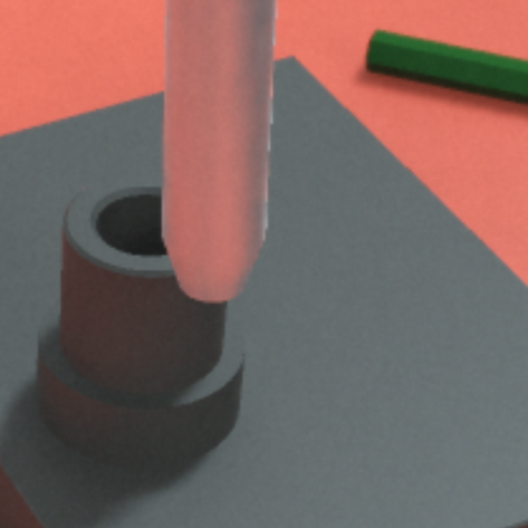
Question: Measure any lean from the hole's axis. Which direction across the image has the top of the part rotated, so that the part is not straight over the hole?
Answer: Left

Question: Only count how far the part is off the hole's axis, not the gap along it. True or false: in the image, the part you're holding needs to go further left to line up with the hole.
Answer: True

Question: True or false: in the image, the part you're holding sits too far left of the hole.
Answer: False

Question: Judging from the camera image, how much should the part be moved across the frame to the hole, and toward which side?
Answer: 5.8 mm toward the left

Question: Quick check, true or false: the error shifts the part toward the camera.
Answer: True
